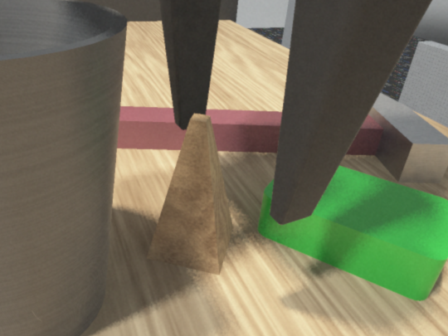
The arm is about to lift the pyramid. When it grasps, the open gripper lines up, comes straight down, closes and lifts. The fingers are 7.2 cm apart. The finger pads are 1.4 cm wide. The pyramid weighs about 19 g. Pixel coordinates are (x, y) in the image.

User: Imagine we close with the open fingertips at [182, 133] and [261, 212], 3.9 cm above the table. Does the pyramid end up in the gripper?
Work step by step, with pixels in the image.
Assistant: Way in: clear.
The fingers overlap it by 2.7 cm from their tips.
They meet a corner or a slope.
That's too steep for friction to hold.
Answer: No.
